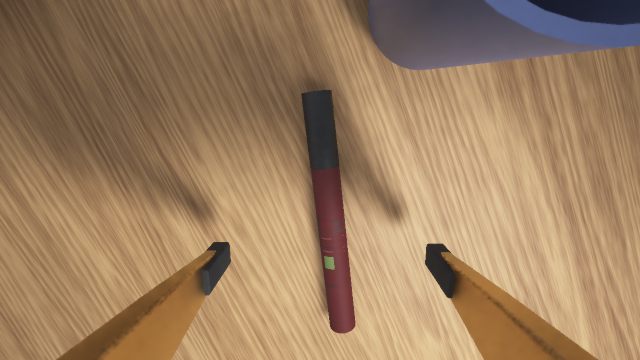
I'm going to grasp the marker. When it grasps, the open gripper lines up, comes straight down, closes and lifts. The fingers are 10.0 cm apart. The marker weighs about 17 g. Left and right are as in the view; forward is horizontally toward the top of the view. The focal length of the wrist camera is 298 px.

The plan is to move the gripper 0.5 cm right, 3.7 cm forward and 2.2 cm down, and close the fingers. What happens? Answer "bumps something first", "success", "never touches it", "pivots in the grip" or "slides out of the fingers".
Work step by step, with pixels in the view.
Open fingertips: (246, 174) and (426, 174)
Their height above the table: 0.7 cm
Way in: clear.
The fingers overlap it by 0.9 cm from their tips.
Width at the pads: 1.6 cm
Once gripped, the pads press on it head-on.
Weight: about 17 g
Center of mass: (330, 217), 2.7 cm horizontally from the middle of where it's gripped
The pads can hold that.
Answer: success

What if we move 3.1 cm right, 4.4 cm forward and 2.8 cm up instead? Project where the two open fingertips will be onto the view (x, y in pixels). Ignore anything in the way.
(279, 182) and (538, 183)

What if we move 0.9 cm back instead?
(231, 267) and (424, 269)
